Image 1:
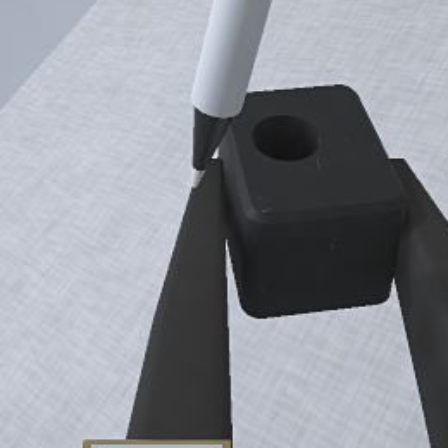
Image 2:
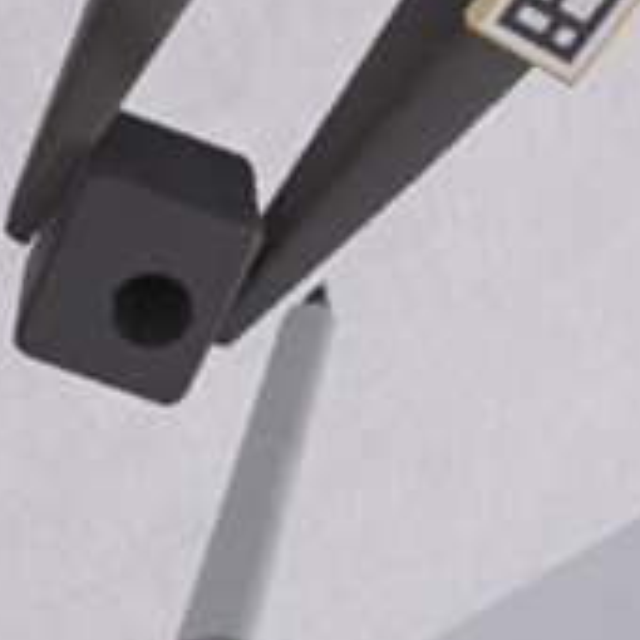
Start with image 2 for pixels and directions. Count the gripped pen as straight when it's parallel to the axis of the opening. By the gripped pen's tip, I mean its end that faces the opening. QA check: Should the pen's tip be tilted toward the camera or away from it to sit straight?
The tip should be tilted 5° toward the camera.
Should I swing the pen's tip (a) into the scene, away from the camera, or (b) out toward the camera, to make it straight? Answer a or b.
b
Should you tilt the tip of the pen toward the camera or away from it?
toward
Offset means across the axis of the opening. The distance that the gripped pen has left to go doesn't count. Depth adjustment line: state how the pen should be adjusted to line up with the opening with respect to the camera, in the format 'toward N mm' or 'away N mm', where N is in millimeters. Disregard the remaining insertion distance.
away 6 mm
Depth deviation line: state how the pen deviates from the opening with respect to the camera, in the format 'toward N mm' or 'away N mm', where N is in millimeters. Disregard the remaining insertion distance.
toward 6 mm
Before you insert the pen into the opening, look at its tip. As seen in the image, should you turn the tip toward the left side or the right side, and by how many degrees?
The left side, 11 degrees
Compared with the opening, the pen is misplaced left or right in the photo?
Right
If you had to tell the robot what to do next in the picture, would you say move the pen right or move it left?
I'd say move it left.
